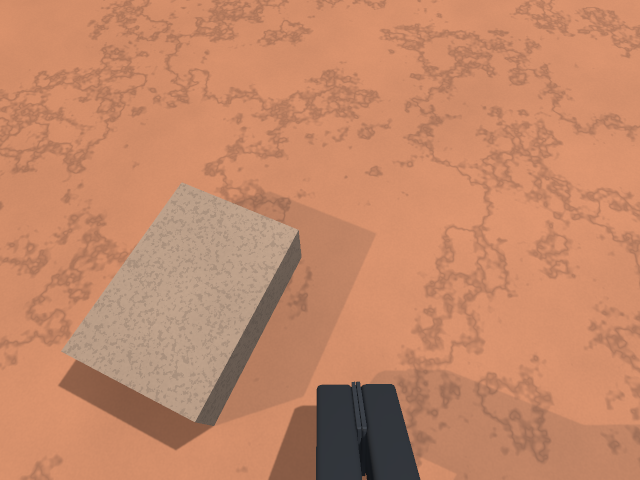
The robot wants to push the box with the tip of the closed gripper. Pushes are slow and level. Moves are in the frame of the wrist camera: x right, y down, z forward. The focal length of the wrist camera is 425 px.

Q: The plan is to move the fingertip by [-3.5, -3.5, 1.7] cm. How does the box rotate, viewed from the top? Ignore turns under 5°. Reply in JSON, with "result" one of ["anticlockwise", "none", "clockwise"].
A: {"result": "anticlockwise"}

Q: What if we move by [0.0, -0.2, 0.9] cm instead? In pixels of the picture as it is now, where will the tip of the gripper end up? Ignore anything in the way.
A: [353, 387]
